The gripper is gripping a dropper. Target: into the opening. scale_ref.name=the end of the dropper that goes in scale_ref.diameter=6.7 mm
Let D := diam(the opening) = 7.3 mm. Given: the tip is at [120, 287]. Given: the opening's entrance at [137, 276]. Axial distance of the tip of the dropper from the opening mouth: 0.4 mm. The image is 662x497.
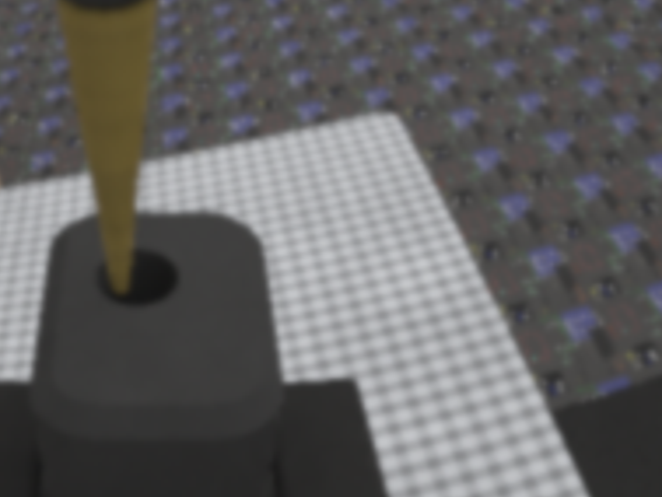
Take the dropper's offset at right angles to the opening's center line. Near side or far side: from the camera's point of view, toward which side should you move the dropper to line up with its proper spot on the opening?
Far side

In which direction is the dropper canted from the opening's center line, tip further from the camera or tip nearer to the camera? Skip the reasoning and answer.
Further

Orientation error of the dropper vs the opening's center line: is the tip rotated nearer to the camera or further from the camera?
Further

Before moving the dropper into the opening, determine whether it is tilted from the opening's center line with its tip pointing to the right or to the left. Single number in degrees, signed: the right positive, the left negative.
1

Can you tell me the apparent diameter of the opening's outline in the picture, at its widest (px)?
83 px

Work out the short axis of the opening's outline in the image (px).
57 px

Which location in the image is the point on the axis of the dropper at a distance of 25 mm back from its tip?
[108, 41]

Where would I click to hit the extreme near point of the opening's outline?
[138, 306]

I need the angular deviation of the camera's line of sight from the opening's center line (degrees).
46°

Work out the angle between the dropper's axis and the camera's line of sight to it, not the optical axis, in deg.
41°

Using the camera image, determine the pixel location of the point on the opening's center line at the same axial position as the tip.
[137, 273]

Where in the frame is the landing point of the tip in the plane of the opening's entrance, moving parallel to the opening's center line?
[120, 290]
